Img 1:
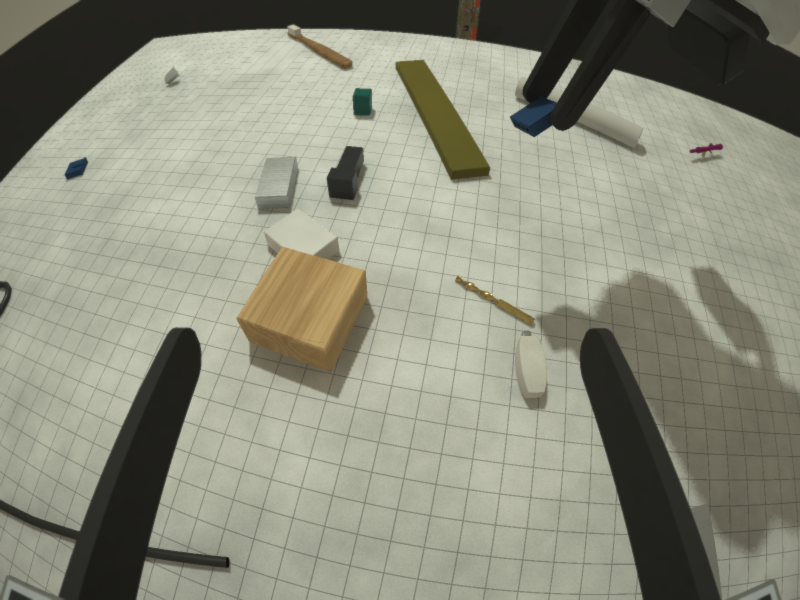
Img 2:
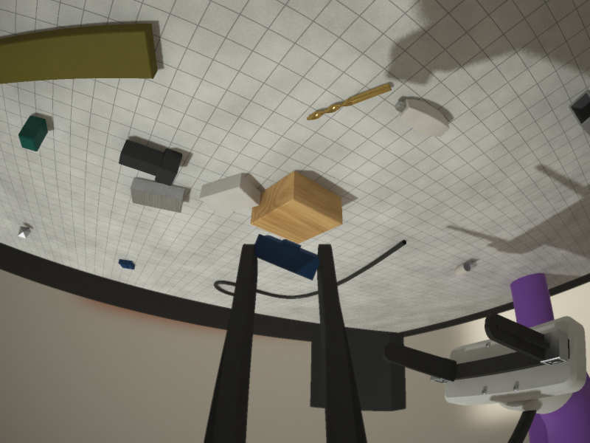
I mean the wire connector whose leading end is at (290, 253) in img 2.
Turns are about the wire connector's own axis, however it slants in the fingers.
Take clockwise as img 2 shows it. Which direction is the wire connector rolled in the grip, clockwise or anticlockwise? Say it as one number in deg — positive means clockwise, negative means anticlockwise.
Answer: 22

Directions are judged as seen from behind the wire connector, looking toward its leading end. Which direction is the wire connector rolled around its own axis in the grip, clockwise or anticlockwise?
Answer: clockwise

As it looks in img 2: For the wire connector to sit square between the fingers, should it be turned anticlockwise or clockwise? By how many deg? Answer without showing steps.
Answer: anticlockwise, 22°

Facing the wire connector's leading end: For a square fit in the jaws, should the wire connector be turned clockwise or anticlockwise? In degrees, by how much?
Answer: clockwise, 22°
